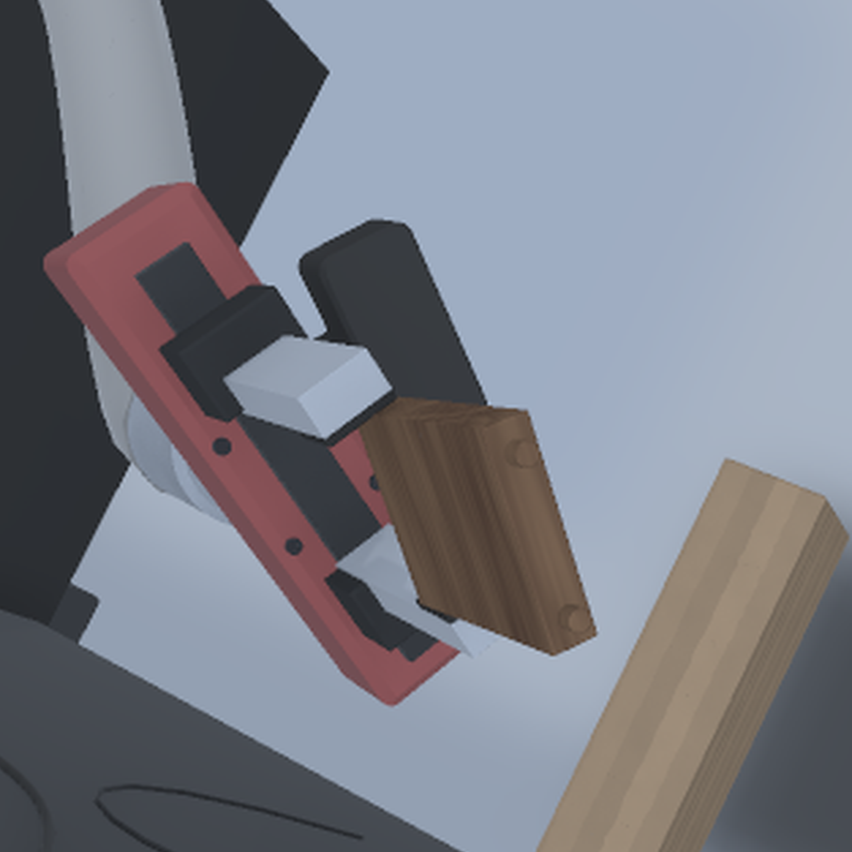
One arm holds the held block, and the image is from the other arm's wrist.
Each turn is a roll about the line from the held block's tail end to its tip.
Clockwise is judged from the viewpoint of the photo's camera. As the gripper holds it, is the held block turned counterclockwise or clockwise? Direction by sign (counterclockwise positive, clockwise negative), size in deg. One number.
-15
